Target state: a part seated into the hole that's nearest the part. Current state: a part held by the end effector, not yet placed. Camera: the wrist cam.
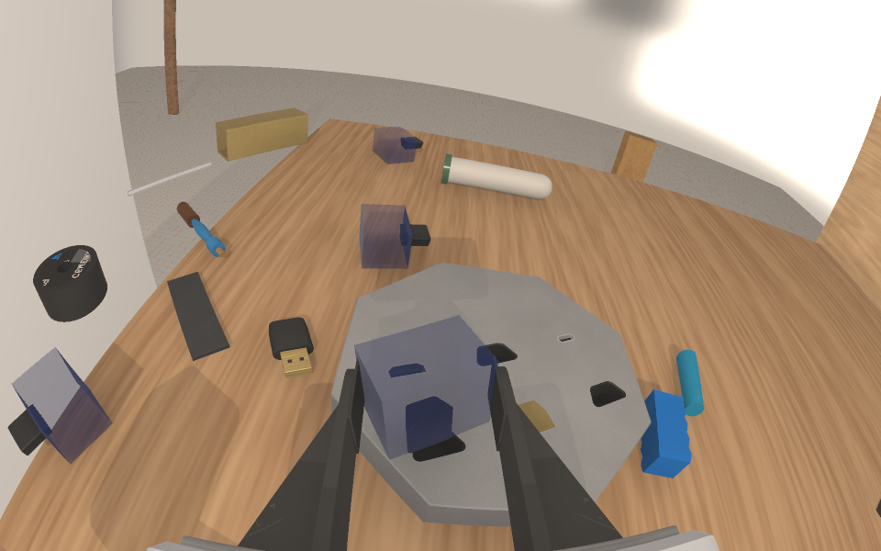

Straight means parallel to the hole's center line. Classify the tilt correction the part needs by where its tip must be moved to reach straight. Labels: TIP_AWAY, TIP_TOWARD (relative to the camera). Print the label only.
TIP_AWAY

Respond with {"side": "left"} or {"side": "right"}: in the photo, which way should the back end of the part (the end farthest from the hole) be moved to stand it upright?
{"side": "right"}

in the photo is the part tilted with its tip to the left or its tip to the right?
right

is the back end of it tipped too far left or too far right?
left

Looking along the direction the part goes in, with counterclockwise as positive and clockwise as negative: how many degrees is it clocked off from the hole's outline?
5°

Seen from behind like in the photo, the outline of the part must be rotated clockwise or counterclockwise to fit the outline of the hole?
clockwise

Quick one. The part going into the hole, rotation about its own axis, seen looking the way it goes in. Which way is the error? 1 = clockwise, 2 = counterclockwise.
2

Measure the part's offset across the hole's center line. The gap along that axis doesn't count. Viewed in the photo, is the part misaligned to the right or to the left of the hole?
Left

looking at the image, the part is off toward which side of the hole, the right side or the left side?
the left side

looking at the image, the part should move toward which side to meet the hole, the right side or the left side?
the right side
